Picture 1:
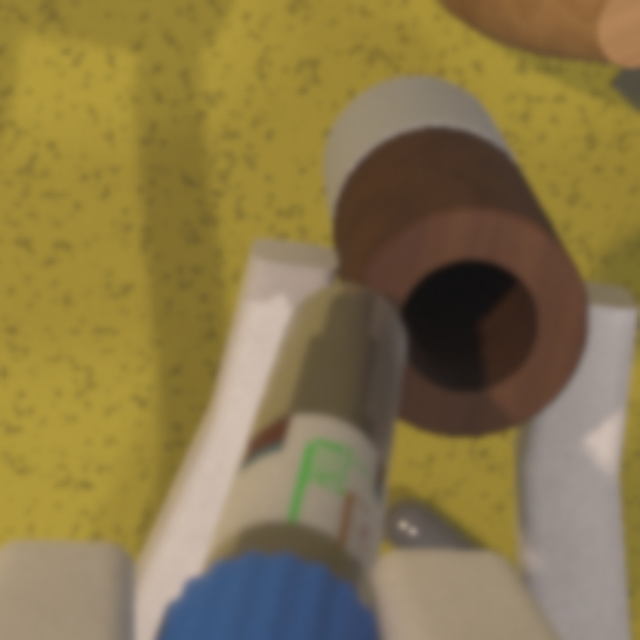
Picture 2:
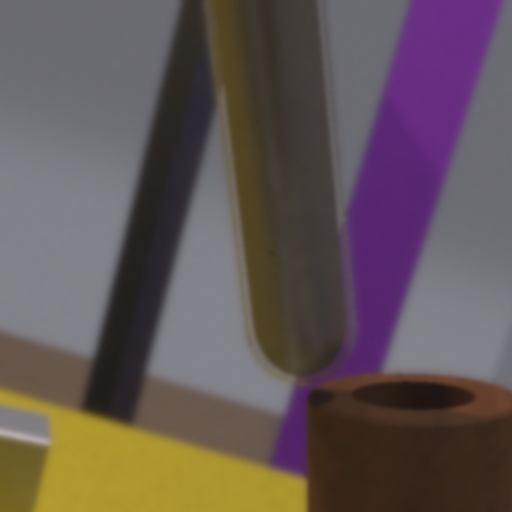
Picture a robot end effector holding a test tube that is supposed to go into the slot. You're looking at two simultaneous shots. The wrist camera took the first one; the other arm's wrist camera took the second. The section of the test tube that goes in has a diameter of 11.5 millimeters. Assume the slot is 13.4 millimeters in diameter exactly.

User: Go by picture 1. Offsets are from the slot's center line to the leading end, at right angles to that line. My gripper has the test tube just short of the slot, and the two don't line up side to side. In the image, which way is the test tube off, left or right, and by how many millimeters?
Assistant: Left, 11.1 mm

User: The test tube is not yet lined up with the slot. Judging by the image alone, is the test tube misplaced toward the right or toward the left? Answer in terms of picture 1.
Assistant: Toward the left

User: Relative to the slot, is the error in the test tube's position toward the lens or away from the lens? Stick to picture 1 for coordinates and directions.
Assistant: Toward the lens

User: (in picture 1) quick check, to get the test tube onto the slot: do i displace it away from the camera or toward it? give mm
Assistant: away from the camera, 3.2 mm

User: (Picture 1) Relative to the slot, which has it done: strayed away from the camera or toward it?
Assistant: toward

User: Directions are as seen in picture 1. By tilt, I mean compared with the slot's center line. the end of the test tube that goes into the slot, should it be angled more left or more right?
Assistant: left

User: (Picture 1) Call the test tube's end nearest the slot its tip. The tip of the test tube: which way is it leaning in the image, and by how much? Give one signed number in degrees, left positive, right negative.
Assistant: -6°

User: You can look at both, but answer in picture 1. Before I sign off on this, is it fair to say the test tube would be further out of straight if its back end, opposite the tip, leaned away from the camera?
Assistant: No

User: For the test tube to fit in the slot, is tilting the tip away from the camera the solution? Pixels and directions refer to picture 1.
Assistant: No
